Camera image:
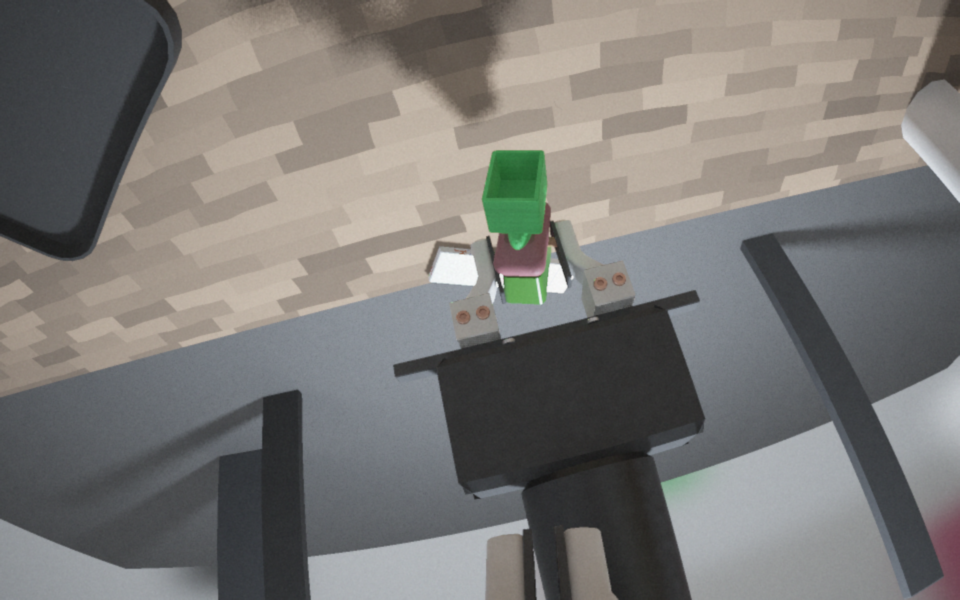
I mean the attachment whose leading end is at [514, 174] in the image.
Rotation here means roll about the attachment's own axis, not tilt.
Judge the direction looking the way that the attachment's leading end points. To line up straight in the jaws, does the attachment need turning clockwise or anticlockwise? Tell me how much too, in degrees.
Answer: 19° clockwise

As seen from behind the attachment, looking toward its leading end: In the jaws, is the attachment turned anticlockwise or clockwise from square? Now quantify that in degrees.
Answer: 19° anticlockwise

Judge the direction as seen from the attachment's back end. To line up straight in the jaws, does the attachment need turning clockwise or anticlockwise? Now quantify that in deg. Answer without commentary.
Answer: 19° clockwise

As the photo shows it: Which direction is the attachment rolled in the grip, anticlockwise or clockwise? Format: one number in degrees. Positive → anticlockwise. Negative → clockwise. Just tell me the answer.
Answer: -19
